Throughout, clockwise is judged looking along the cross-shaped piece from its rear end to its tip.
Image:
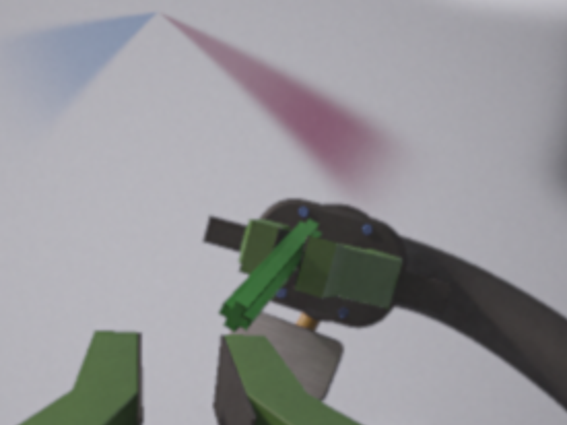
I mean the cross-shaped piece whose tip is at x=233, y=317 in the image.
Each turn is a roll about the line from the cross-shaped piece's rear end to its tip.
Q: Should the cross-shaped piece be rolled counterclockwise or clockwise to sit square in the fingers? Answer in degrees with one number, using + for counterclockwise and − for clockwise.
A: -14
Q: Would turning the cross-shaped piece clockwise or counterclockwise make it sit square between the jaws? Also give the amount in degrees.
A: 14° clockwise
